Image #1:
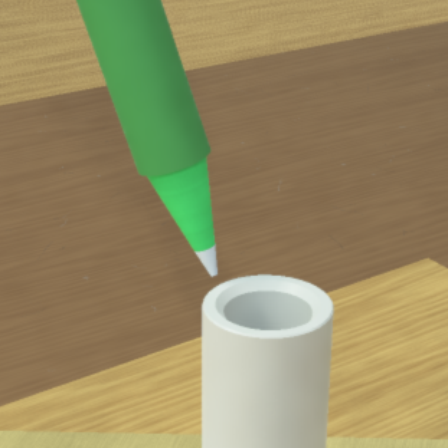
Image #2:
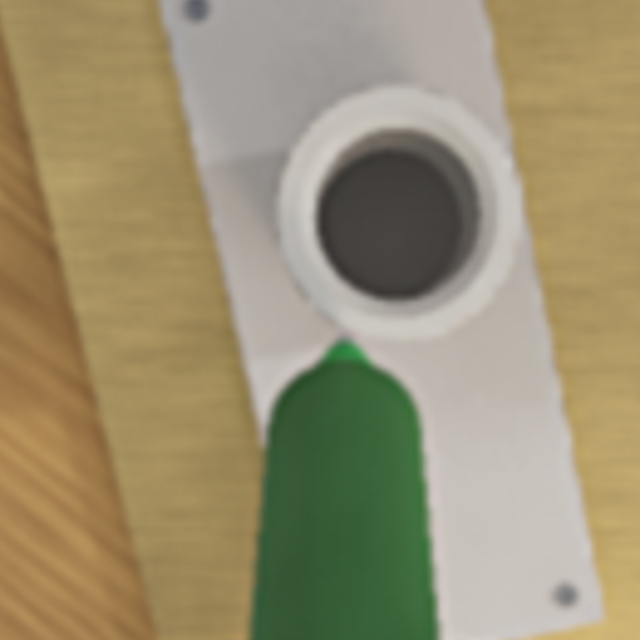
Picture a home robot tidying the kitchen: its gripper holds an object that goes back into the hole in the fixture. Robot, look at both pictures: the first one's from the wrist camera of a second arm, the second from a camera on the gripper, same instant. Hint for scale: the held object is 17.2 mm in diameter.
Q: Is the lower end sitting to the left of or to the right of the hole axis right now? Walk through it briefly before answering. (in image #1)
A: Lower end at (214, 274), hole at (268, 304)
Gap along the axis ≈ 2.4 mm
Pushed straight in, it lands at (214, 283)
Its miss has a component of 54.8 px to the left
Scale that way ≈ 4.3 px/mm
Offset = 54.8 / 4.3 = 12.7 mm
=> left

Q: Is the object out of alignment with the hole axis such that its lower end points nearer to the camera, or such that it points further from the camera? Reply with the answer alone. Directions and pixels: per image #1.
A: nearer

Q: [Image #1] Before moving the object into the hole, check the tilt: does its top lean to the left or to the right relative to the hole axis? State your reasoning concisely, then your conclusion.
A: Lower end at (214, 274)
50 mm back along its center line: (144, 73)
If it were straight, that would be at (215, 70)
The difference has a component of 71.7 px to the left
At about 4.62 px/mm, that's 71.7 / 4.62 = 15.5 mm
Its top leans asin(15.5 / 50) = 18° that way, so its lower end points to the right
=> left

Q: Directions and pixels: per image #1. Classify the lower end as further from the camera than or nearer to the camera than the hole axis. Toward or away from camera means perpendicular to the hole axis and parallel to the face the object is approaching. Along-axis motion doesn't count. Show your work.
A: Lower end at (214, 274), hole at (268, 304)
Gap along the axis ≈ 2.4 mm
Pushed straight in, it lands at (214, 283)
Its miss has a component of 20.0 px further from the camera
Scale that way ≈ 2.01 px/mm
Offset = 20.0 / 2.01 = 10.0 mm
=> further
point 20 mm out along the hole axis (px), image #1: (270, 225)
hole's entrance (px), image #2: (398, 215)
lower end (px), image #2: (344, 339)
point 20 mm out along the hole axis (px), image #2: (404, 208)
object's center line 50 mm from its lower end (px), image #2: (344, 515)
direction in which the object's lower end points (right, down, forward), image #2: [0.00, -0.55, 0.83]
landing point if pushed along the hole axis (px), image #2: (344, 339)

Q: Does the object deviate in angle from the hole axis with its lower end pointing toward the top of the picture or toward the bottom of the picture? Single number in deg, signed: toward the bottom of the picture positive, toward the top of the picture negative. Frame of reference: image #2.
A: -19

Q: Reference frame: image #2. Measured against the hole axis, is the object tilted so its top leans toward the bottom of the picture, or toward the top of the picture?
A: down
